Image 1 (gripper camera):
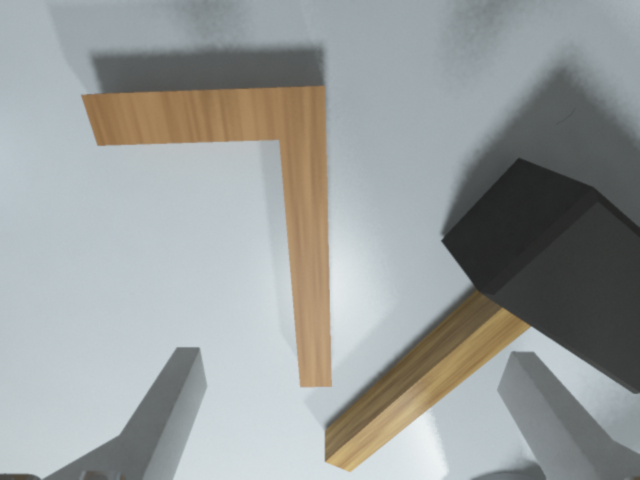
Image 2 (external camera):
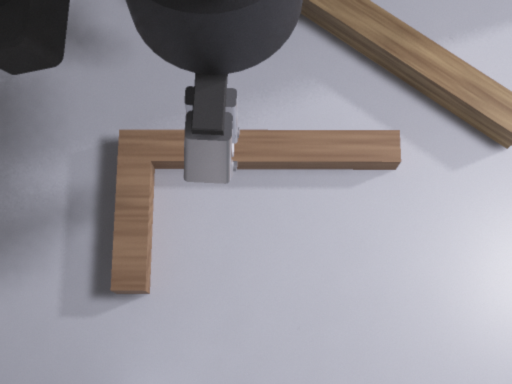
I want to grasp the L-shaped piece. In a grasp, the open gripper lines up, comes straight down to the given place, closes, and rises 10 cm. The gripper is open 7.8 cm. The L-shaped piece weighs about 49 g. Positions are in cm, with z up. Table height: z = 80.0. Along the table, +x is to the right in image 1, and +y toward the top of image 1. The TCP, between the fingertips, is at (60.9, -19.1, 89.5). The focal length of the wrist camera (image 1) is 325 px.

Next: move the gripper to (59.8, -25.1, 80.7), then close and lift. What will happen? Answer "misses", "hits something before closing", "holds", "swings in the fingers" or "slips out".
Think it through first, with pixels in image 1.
Open fingertips: (250, 323) and (383, 324)
Their height above the table: 0.7 cm
Way in: clear.
The fingers overlap it by 1.0 cm from their tips.
Width at the pads: 1.9 cm
Once gripped, the pads press on it head-on.
Weight: about 49 g
Center of mass: (277, 222), 6.7 cm horizontally from the middle of where it's gripped
The pads can hold that.
Answer: holds

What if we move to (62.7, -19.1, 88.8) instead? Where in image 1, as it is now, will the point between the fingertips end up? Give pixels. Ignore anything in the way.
(415, 350)

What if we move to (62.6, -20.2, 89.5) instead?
(414, 398)

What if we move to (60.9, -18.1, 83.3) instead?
(340, 232)

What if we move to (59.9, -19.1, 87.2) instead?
(317, 313)

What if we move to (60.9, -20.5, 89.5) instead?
(351, 406)

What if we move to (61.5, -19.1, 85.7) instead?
(359, 286)

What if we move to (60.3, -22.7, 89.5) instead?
(328, 452)
